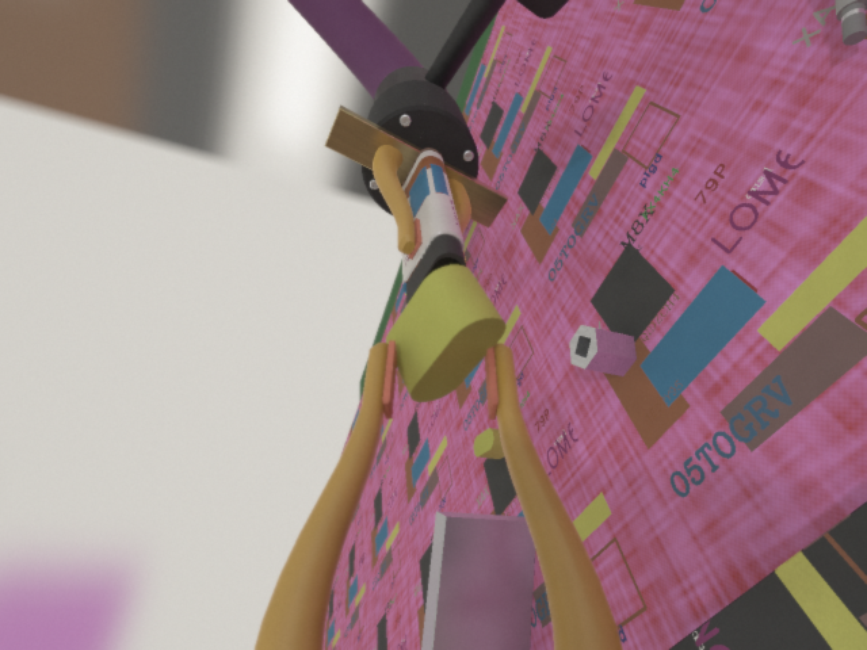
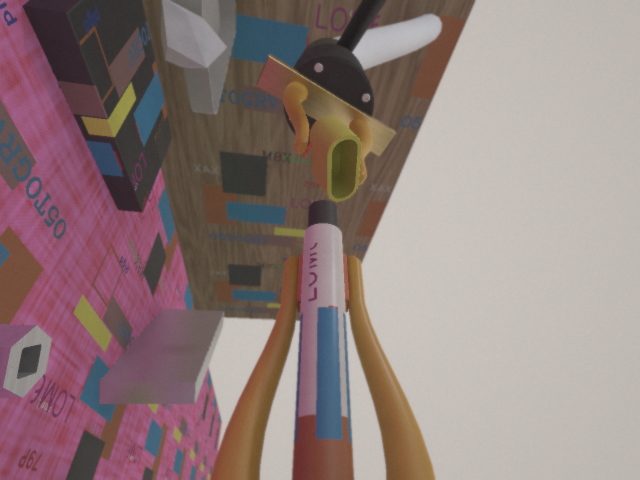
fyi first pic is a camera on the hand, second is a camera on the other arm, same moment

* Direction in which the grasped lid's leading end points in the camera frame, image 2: [0.40, 0.65, -0.64]
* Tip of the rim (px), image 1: (435, 288)
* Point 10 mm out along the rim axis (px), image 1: (438, 306)

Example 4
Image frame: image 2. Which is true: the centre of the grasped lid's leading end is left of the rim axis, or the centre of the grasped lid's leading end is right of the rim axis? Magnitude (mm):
Right, 9.0 mm

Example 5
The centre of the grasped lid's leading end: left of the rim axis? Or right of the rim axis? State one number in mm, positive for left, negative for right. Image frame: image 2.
-9.0

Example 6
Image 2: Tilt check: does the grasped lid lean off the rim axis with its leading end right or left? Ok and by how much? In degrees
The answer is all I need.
Right, 24°

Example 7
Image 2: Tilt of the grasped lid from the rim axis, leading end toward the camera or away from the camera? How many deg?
Toward, 1°
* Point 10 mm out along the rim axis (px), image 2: (323, 209)
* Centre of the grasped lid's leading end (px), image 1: (427, 310)

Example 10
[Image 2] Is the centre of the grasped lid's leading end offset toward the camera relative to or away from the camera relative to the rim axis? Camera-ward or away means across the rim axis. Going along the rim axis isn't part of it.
Toward

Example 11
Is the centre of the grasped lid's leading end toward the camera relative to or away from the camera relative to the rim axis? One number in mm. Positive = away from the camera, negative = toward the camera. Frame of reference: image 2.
-6.8
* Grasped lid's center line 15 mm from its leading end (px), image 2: (328, 153)
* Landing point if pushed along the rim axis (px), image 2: (347, 213)

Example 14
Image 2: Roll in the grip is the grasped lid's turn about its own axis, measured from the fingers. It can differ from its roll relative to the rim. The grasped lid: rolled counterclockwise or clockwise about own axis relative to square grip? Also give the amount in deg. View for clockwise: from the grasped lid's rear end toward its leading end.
Clockwise, 33°

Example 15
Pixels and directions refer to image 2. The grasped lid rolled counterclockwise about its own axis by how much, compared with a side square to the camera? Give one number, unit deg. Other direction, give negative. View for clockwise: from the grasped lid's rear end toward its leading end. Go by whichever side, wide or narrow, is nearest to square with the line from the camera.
34
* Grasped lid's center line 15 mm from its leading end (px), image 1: (452, 354)
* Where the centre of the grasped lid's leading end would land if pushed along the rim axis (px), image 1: (422, 259)
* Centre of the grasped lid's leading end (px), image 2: (344, 171)
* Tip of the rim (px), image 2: (323, 227)
